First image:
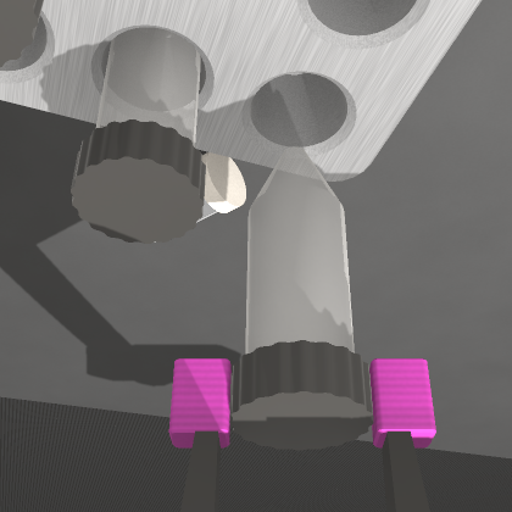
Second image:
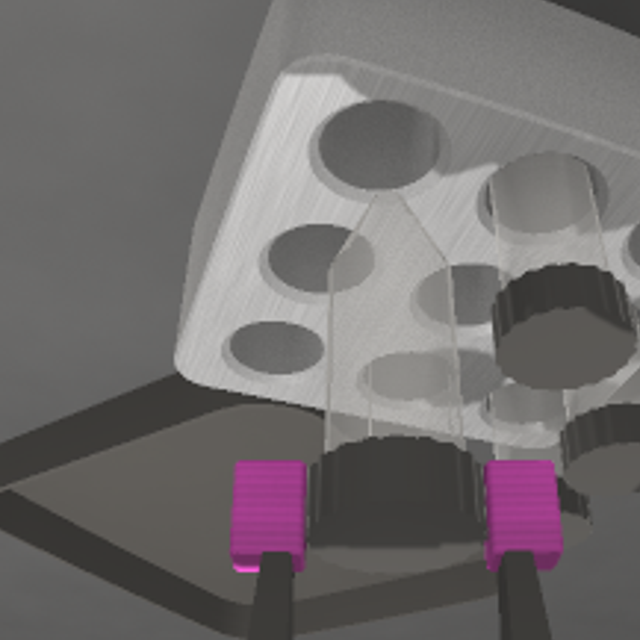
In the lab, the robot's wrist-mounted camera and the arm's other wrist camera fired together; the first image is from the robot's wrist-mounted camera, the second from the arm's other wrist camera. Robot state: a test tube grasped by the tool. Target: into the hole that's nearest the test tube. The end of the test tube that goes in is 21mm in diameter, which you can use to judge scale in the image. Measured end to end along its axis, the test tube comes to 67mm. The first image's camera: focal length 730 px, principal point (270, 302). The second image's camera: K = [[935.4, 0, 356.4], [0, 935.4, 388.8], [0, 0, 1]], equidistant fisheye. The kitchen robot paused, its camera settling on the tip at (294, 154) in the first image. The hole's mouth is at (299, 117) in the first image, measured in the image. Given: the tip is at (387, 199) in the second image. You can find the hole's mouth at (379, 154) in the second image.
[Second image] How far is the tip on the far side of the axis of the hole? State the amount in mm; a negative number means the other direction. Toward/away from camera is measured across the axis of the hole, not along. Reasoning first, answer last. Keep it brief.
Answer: The second image: tip at (387, 199), hole at (379, 154)
The first image: tip at (294, 154), hole at (299, 117)
Let g be the gap along the axis, d the offset away from the second image's camera, and s the offset to the right in the second image
s ≈ 1.3 mm
In the second image it looks 8.3 mm out along the axis: 0.68 g + 0.74 d = 8.3
In the first image it looks 8.2 mm out along the axis: 0.68 g - 0.73 d - 0.02 s = 8.2
Solving: g = 12.2 mm, d = 0.1 mm
So: 0.1
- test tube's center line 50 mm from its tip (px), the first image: (299, 340)
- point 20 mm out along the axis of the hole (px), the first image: (301, 179)
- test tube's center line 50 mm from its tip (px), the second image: (394, 435)
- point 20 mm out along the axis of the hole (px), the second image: (381, 229)
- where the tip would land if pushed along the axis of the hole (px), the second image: (386, 154)
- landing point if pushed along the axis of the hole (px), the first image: (293, 117)
